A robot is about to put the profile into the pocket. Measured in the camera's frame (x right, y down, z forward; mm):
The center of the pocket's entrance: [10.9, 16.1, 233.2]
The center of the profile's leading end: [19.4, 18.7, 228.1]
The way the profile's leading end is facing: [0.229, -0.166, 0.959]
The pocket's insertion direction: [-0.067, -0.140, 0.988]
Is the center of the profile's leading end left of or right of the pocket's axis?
Right

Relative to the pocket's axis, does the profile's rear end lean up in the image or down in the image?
Down

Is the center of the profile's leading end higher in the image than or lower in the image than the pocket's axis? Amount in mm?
Lower, 1.8 mm

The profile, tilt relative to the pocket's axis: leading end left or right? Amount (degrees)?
Right, 17 degrees
